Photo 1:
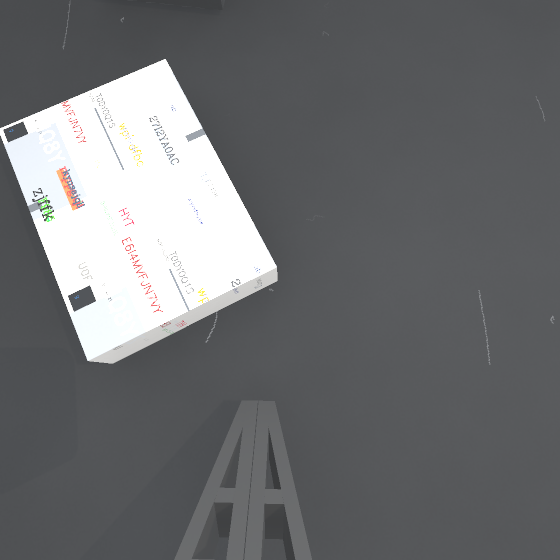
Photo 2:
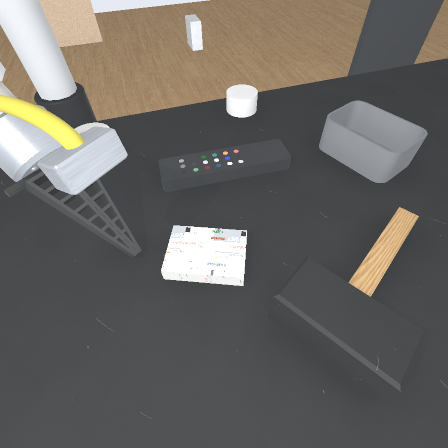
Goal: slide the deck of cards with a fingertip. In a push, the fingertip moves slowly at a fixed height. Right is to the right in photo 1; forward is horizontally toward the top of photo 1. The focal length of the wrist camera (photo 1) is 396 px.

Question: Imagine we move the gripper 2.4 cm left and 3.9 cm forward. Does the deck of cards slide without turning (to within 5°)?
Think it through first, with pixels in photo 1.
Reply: The push goes from (258, 415) to (185, 289).
In photo 1, it goes mostly up.
The center of mass is at (139, 206).
The push's line passes through the center of mass.
Pushing up, through the center of mass, slides it with almost no turn.
Answer: Yes.

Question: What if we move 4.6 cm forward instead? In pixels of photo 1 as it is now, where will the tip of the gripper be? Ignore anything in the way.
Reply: (260, 267)
